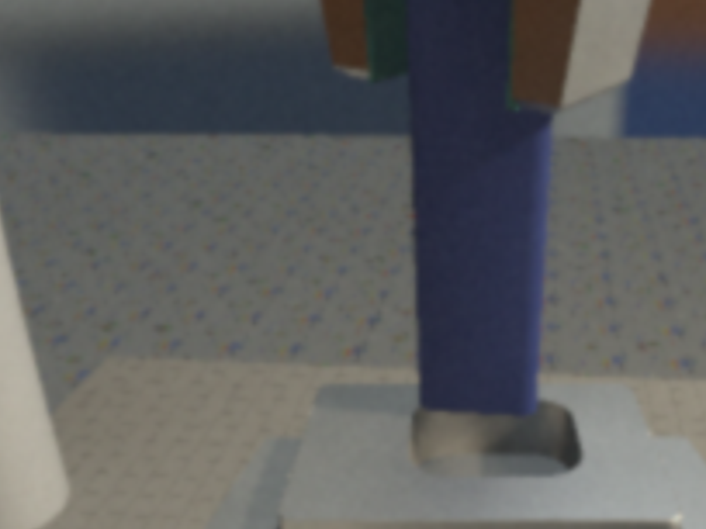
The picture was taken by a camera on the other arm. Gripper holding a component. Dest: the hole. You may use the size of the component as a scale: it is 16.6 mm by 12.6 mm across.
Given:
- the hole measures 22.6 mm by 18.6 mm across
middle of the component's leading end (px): [479, 387]
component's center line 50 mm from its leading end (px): [483, 30]
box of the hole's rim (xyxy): [408, 398, 582, 476]
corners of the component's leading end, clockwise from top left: [427, 360], [537, 365], [537, 417], [416, 410]
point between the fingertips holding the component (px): [476, 82]
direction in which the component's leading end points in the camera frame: [0.00, 0.89, 0.46]
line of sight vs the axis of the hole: 57°
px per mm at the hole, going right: 7.5
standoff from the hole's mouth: 1.8 mm
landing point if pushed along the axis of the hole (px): [479, 397]

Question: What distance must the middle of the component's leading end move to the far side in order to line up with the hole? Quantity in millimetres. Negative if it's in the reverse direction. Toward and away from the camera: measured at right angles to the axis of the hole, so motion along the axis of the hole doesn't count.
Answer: -9.6

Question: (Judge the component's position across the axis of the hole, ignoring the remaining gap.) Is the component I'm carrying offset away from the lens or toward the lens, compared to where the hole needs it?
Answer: It's offset away from the lens.

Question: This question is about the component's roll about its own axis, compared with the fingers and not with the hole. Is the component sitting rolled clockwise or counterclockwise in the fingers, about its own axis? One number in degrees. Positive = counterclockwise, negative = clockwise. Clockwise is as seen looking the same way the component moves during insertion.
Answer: 31

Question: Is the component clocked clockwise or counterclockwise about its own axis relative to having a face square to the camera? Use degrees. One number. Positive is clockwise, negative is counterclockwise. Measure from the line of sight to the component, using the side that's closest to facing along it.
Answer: 3

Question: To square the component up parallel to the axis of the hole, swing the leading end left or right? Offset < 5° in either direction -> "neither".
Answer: neither

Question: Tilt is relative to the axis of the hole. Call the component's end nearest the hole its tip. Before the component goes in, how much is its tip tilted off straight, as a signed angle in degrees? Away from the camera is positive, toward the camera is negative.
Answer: +6°
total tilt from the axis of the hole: 6°
